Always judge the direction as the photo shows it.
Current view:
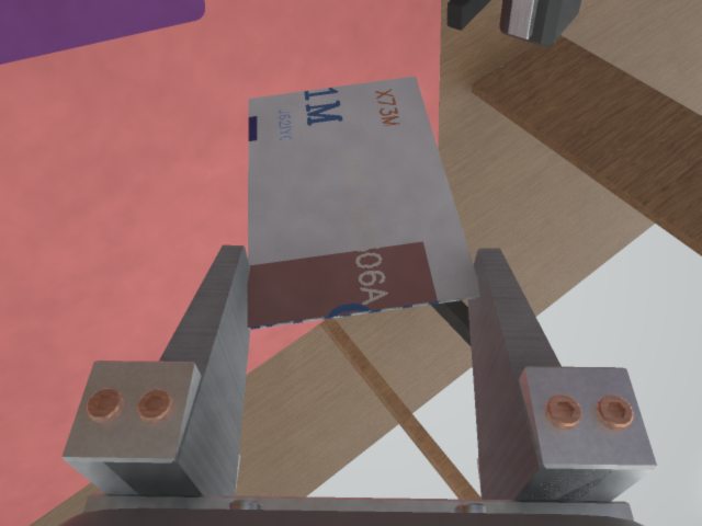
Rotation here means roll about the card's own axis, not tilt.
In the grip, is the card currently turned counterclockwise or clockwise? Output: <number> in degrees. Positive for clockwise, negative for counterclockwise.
-4.5
